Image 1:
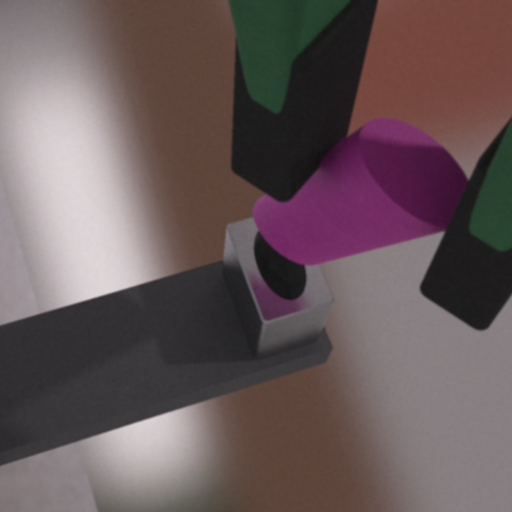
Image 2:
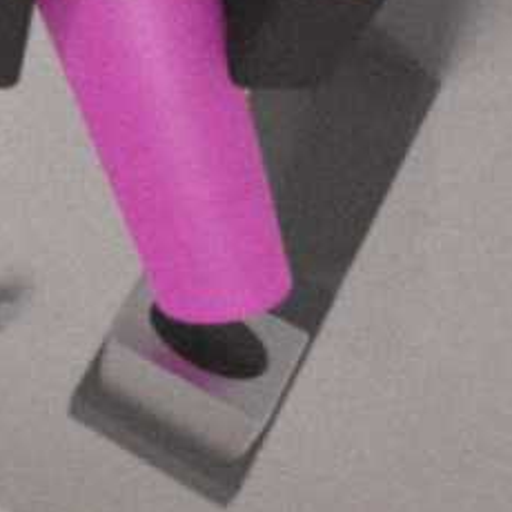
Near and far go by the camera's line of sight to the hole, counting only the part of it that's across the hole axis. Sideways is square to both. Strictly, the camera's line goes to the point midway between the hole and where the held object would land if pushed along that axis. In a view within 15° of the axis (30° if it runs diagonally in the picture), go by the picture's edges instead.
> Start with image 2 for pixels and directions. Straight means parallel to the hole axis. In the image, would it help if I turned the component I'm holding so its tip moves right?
No

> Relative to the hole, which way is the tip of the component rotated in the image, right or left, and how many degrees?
Right, 21 degrees

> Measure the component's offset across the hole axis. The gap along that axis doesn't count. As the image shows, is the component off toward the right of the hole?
No

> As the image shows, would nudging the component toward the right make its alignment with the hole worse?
No

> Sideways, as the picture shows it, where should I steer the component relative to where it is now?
Further right

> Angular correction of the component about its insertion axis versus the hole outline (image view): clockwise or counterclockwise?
clockwise

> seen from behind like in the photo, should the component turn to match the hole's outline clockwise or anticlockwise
clockwise
